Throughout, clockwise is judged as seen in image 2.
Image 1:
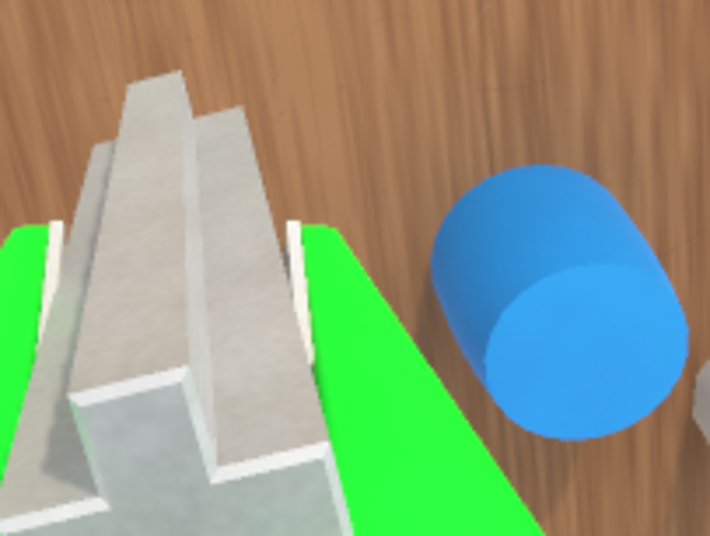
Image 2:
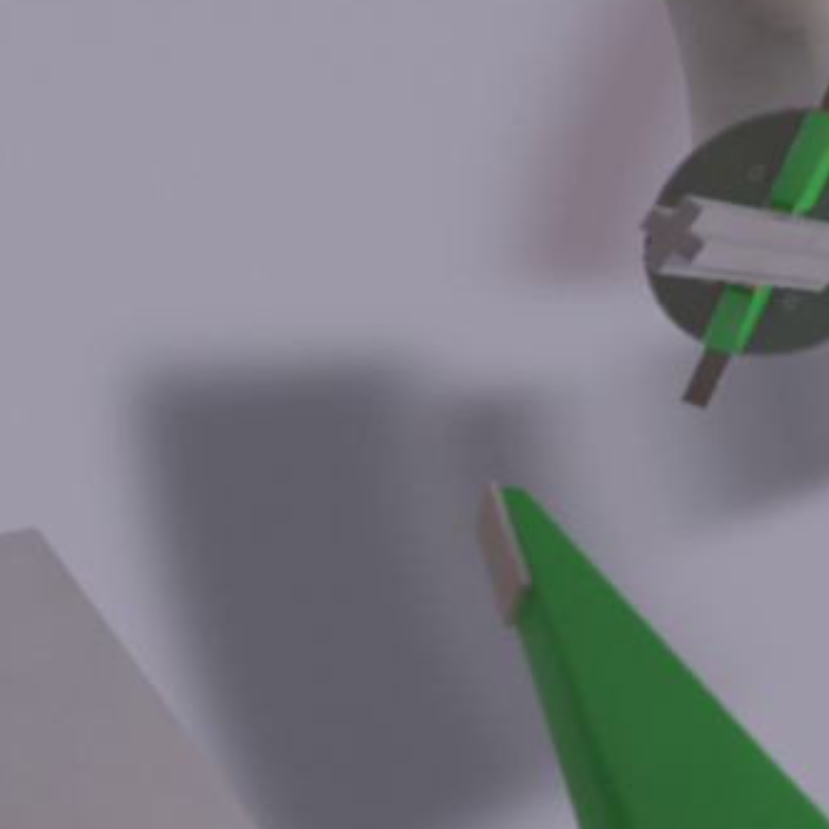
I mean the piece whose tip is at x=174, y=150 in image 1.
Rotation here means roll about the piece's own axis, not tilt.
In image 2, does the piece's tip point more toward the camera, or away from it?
Toward
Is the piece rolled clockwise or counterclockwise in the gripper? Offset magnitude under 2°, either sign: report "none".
Clockwise
